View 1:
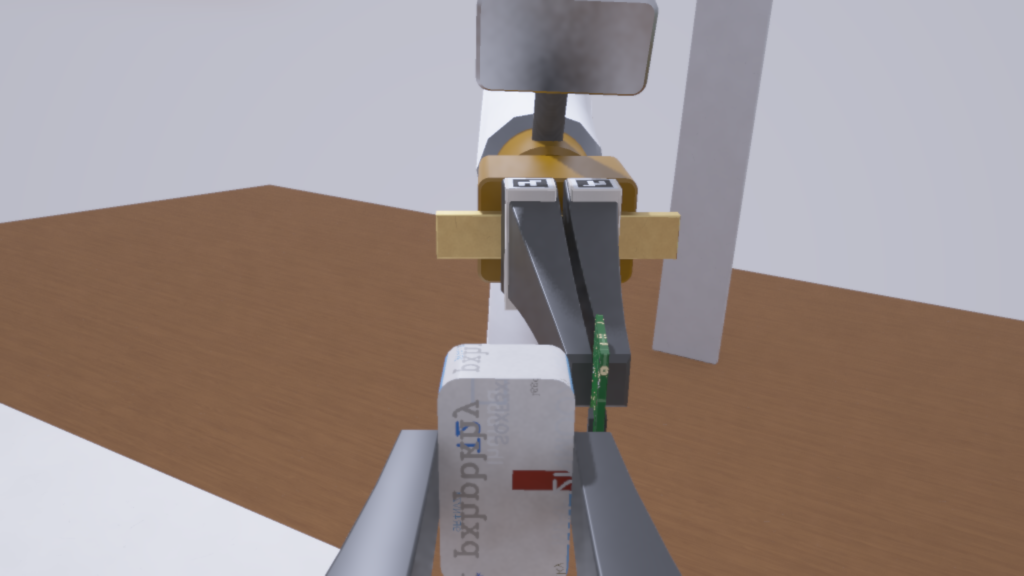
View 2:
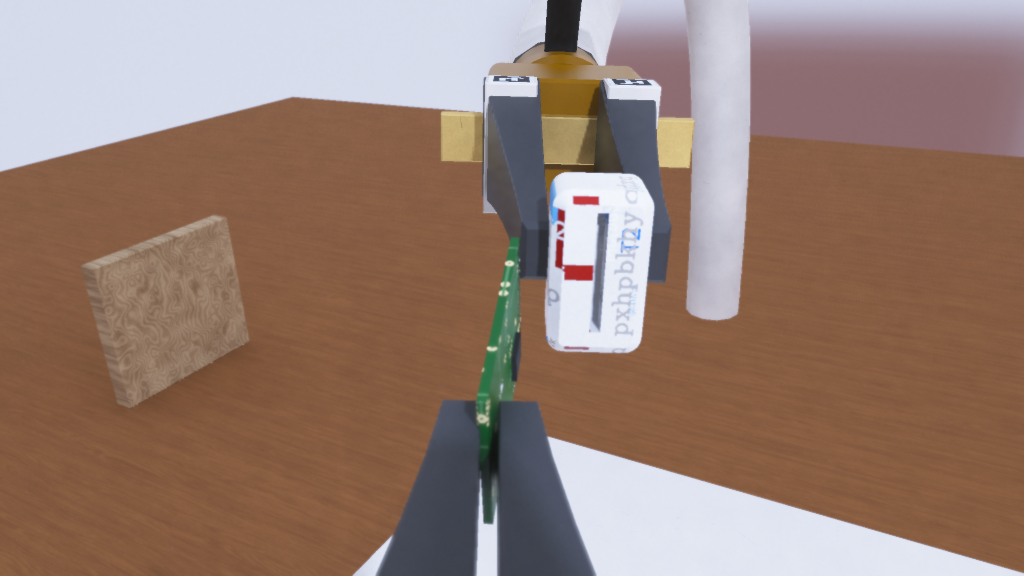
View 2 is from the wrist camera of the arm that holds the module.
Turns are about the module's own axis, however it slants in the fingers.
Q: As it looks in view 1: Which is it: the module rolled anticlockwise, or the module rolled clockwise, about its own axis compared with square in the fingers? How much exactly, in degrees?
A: 3° clockwise

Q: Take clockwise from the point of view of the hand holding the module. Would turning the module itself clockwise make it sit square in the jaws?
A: Yes

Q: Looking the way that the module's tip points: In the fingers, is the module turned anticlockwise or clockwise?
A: Anticlockwise

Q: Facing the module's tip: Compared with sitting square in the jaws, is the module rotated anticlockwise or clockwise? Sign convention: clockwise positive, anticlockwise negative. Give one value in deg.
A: 3

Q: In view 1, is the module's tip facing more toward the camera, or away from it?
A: Toward
